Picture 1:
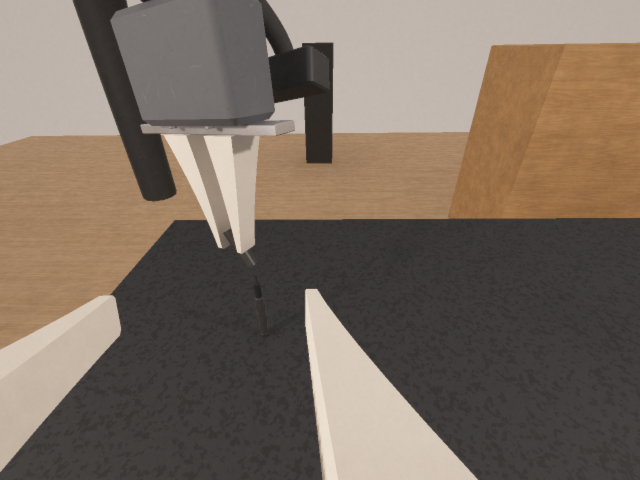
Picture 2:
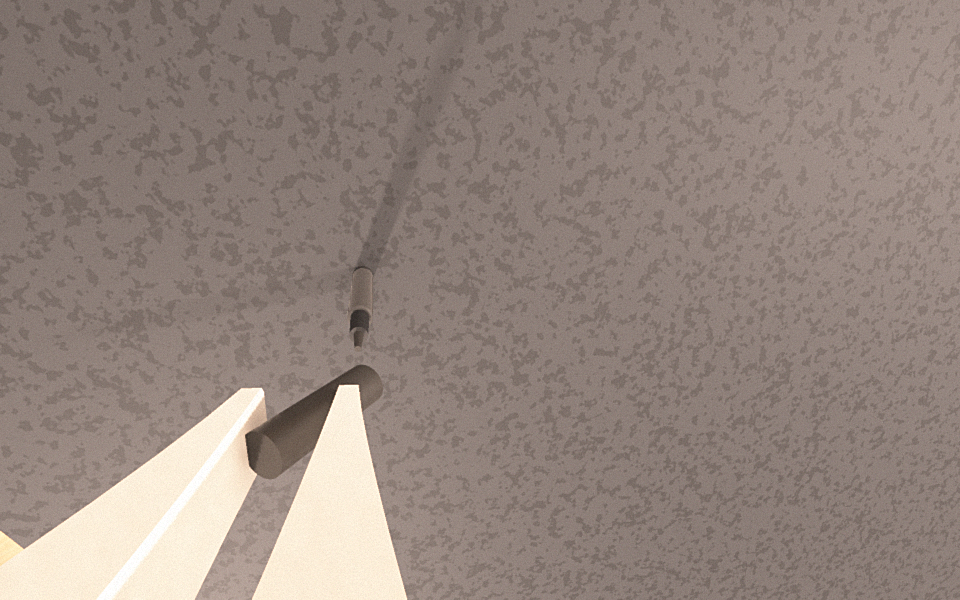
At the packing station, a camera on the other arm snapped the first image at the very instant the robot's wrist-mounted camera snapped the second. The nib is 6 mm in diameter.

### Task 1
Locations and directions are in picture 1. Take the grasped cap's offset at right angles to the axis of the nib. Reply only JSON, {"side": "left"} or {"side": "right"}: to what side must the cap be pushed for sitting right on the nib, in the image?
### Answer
{"side": "right"}
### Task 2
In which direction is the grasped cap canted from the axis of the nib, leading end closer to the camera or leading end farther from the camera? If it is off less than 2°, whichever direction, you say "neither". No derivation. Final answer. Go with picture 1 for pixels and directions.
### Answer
Closer
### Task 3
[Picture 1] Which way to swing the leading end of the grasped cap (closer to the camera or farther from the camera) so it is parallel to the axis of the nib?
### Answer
Farther
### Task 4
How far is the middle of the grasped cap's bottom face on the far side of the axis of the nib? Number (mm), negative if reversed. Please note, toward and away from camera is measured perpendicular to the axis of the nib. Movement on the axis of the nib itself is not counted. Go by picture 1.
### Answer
-4
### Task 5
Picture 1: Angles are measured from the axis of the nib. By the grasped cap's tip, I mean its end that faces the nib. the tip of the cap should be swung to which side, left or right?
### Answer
left
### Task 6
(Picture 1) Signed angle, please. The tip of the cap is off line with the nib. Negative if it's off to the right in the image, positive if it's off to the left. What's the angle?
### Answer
-22.3°
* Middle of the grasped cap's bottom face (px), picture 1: (252, 265)
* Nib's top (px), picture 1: (255, 274)
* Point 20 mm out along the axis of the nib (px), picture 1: (251, 255)
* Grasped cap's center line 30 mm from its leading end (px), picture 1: (231, 234)
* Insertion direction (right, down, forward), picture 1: [0.01, 0.84, 0.55]
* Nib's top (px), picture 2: (357, 349)
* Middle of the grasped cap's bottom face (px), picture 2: (366, 383)
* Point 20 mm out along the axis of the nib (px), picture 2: (355, 383)
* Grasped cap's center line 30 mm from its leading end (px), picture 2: (277, 444)
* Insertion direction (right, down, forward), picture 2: [-0.20, -0.32, 0.93]
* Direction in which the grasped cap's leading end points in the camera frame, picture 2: [0.39, -0.26, 0.88]
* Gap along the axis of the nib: 13 mm
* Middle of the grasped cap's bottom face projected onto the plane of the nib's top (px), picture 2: (367, 360)
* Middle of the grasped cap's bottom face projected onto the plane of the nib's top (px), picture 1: (254, 278)
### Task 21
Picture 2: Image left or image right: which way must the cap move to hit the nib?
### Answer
Image left
